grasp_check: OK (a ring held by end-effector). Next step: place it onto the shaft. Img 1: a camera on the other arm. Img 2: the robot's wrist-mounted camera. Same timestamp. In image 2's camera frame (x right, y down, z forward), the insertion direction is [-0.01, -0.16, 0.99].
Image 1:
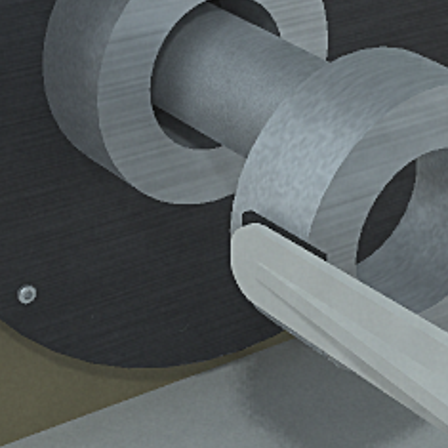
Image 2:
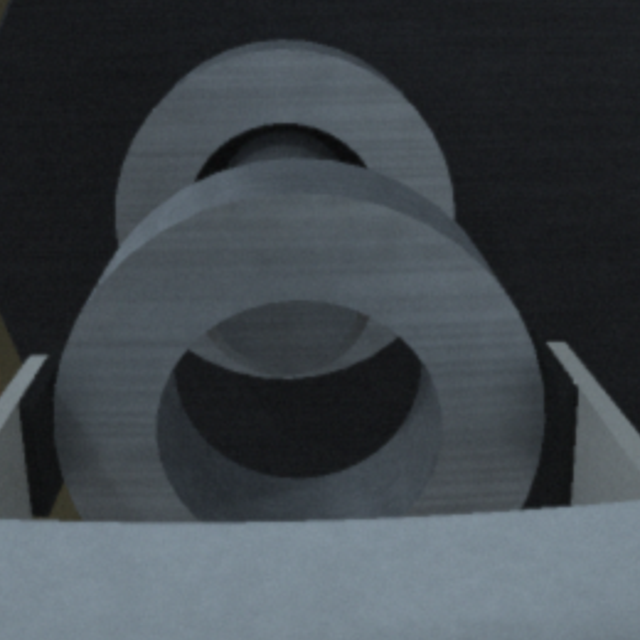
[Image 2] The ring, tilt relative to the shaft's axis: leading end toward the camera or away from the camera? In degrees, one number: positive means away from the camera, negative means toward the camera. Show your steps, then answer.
If it were straight, the ring would be seen about 22° from end-on
It's seen about 22° from end-on
Its rear end leans 22 - 22 = 0°
Answer: 0

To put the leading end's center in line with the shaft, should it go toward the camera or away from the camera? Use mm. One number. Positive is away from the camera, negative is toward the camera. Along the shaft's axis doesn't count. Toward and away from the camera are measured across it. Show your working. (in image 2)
Image 2: leading end at [297, 369], shaft at [283, 296]
Image 1: leading end at [351, 191], shaft at [347, 143]
Let g be the gap along the axis, d the offset away from image 2's camera, and s the offset to the right in image 2
s ≈ 1.7 mm
In image 2 it looks 9.6 mm out along the axis: 0.31 g + 0.95 d - 0.02 s = 9.6
In image 1 it looks 4.9 mm out along the axis: 0.73 g + 0.38 d + 0.58 s = 4.9
Solving: g = 0.1 mm, d = 10.1 mm
Answer: -10.1
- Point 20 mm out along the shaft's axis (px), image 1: [420, 183]
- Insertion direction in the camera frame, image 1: [-0.63, -0.39, 0.67]
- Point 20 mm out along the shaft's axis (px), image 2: [283, 351]
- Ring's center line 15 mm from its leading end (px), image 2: [299, 415]
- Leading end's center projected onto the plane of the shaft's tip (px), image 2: [297, 368]
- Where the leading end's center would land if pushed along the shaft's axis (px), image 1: [351, 191]

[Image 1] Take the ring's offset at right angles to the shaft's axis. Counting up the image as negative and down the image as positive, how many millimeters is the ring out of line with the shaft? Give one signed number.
+7.4 mm
